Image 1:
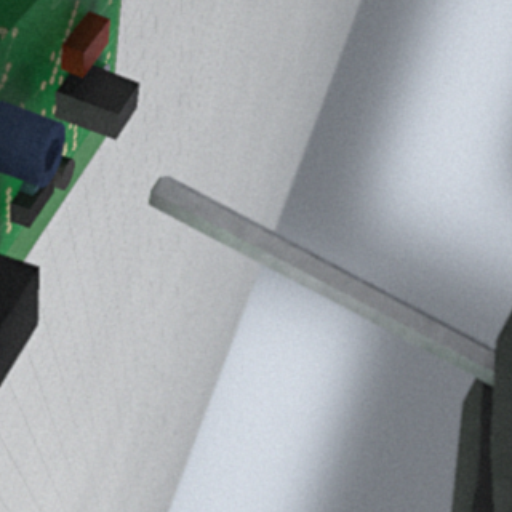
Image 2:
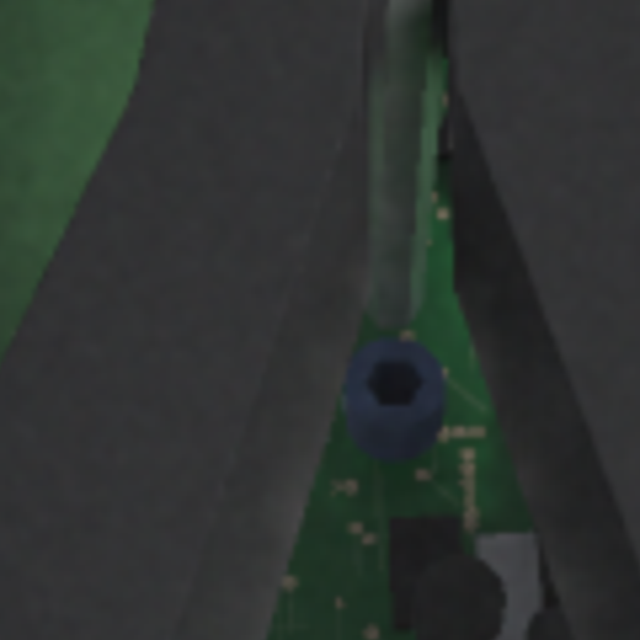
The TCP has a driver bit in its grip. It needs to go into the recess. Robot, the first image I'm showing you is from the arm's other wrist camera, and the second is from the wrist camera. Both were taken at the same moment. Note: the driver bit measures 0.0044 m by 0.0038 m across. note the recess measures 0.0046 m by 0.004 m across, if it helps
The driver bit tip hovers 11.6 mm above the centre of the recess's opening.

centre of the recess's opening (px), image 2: (394, 381)
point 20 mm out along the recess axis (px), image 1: (227, 217)

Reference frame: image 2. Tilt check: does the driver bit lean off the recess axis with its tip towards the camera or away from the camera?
away

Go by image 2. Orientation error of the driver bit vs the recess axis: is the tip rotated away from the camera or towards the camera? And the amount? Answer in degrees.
12 degrees away
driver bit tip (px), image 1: (157, 189)
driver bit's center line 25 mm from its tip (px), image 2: (398, 188)
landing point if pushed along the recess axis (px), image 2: (393, 376)
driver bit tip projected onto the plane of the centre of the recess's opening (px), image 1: (53, 152)

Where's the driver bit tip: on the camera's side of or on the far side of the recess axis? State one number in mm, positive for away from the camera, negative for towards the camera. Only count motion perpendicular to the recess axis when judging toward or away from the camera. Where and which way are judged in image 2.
0.5
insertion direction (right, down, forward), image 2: [-0.01, 0.59, 0.81]
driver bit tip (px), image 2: (392, 304)

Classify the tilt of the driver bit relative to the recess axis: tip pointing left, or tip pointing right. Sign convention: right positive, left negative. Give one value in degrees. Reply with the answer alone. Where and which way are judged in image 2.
-1
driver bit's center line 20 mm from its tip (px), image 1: (311, 270)
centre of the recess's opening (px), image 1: (51, 155)
